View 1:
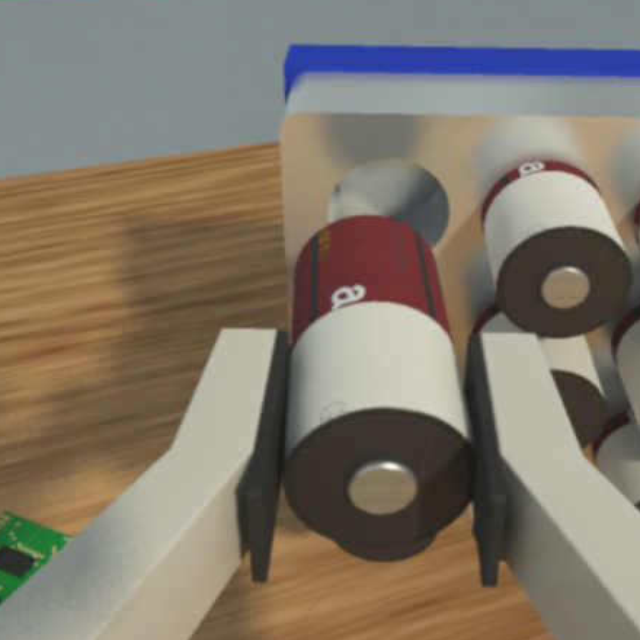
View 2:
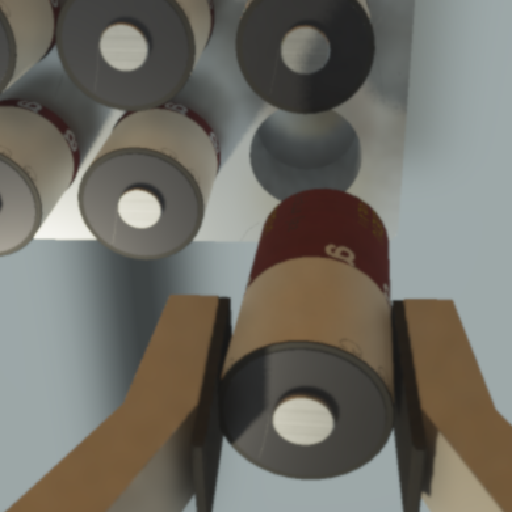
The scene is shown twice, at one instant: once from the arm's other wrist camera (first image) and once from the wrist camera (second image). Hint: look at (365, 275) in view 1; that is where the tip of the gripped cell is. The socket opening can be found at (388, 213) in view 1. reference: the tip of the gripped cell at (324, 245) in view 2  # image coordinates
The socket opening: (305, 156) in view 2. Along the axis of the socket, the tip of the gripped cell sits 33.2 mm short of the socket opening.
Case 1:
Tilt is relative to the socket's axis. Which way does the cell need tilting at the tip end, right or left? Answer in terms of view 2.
Left
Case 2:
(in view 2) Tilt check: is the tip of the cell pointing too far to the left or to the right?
right
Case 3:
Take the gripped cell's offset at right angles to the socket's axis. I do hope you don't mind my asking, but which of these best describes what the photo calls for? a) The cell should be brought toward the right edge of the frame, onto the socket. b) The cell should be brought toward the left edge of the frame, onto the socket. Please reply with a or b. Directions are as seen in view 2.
b
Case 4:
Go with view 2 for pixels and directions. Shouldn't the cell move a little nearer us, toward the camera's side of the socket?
Yes
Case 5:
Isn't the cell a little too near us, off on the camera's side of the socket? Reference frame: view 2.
No
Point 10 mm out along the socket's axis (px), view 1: (389, 236)
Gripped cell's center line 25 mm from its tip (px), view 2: (315, 316)
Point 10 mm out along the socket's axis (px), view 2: (305, 174)
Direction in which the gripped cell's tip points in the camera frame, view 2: [0.07, -0.45, 0.89]
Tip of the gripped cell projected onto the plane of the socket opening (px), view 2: (323, 177)
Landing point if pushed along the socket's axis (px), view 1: (369, 191)
